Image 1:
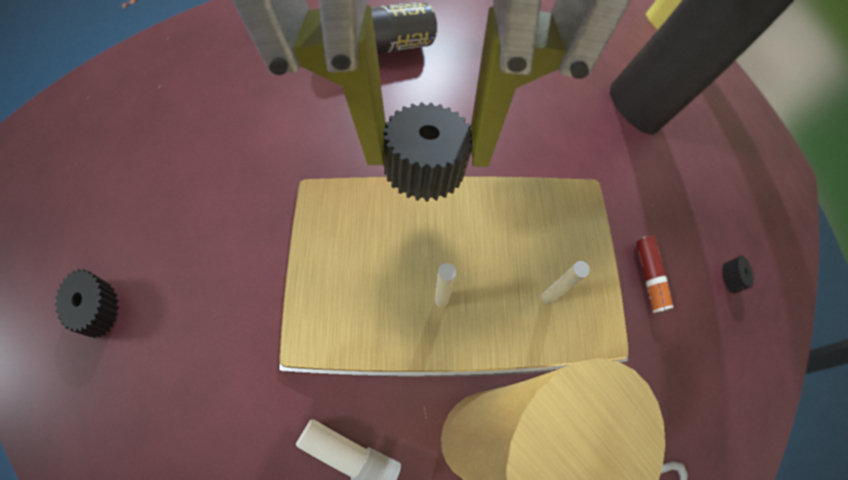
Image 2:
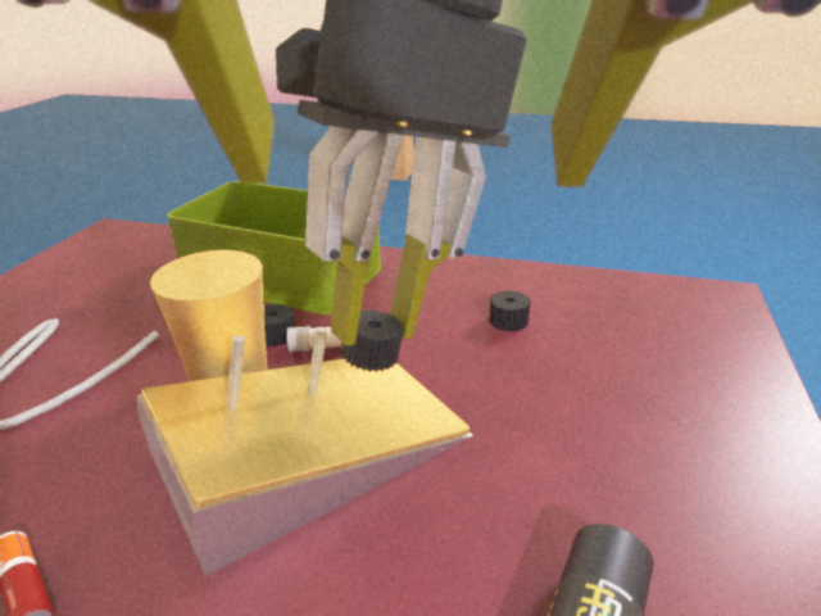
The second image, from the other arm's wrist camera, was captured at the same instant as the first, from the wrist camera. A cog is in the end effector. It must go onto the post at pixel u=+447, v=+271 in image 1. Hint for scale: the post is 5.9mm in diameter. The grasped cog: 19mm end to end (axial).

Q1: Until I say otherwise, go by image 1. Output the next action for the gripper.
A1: Swing the cog's tail end 5 deg left and 5 deg closer to the camera, pivoting on its leading end. Shift the cog 0.010 m right and 0.037 m closer to the camera. Then guide it straight on.
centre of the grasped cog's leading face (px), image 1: (424, 167)
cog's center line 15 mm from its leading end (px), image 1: (428, 139)
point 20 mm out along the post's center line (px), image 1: (451, 249)
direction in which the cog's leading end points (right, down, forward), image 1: [-0.10, 0.46, 0.89]
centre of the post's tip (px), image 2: (321, 329)
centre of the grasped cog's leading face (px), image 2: (369, 355)
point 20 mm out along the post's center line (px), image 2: (326, 295)
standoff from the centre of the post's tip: 0.003 m
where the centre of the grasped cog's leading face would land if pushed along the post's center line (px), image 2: (368, 360)
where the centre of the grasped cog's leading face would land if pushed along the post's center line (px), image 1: (424, 172)
